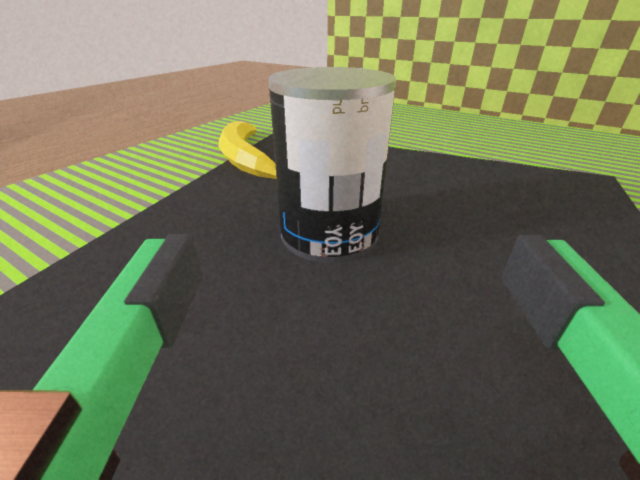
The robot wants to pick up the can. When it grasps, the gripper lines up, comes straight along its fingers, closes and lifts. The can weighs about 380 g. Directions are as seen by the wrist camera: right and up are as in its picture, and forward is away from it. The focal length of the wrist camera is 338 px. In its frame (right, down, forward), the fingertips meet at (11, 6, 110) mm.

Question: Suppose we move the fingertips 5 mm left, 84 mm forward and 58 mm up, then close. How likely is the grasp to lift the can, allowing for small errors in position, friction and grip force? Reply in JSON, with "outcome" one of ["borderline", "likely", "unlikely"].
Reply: {"outcome": "unlikely"}

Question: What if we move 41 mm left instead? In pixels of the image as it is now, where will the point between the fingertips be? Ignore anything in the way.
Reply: (227, 256)

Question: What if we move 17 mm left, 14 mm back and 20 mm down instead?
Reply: (298, 331)
